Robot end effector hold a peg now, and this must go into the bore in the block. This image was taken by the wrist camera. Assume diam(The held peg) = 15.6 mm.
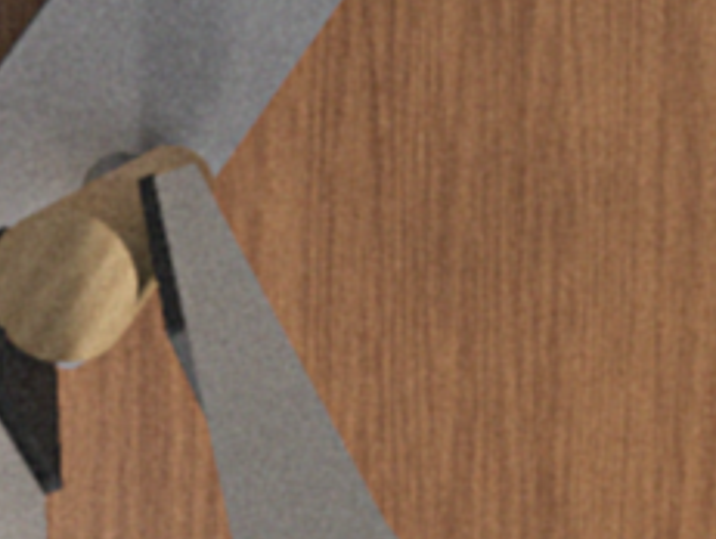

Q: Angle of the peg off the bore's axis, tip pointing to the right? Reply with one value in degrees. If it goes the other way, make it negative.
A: 19

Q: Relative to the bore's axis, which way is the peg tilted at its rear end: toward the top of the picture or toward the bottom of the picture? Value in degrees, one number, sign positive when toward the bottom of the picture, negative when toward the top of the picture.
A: -2

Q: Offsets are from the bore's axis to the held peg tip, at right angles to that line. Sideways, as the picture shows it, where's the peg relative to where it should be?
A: Too far right
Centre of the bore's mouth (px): [121, 192]
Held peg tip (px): [173, 186]
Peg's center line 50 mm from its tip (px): [124, 229]
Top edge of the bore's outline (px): [121, 152]
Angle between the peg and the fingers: 31°
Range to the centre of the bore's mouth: 18.9 cm

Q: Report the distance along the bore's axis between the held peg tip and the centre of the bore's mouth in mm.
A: Hard to tell from nearly end-on: probably 0 to 15 mm. A side view would help.
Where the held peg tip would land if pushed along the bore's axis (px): [166, 181]
